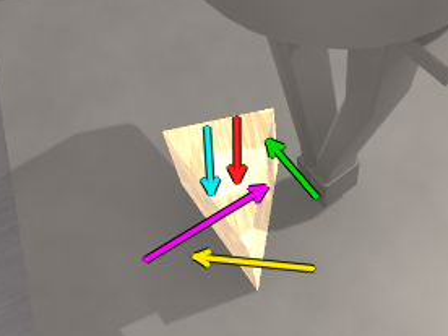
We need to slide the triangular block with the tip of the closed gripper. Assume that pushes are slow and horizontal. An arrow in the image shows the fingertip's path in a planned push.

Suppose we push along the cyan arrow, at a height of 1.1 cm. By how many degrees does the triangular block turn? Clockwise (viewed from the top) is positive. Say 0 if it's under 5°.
-30
